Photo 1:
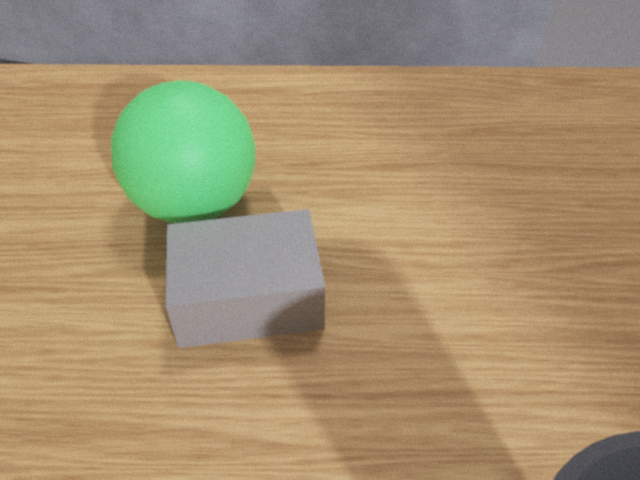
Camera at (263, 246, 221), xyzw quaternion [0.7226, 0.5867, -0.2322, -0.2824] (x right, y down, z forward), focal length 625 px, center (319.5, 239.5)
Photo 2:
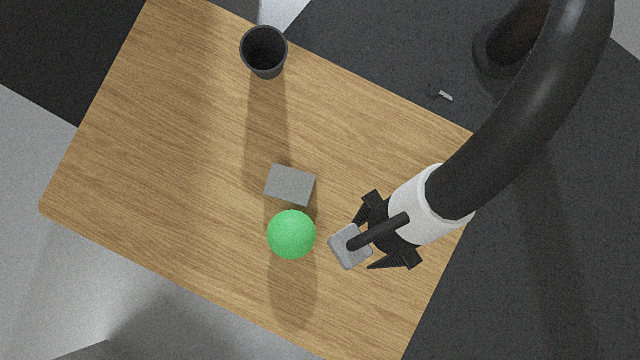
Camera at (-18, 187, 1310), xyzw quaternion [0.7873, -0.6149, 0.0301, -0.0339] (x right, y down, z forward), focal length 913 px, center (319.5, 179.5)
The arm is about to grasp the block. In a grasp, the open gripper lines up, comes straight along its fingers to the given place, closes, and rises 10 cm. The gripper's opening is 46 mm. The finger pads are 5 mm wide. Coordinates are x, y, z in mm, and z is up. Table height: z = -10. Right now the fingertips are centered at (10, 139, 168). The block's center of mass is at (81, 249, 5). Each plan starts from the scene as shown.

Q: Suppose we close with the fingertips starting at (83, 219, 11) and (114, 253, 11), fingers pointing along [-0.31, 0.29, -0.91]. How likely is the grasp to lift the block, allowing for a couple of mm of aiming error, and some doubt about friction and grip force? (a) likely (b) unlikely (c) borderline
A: b

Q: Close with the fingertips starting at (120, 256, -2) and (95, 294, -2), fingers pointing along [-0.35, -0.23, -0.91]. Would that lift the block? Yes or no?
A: No
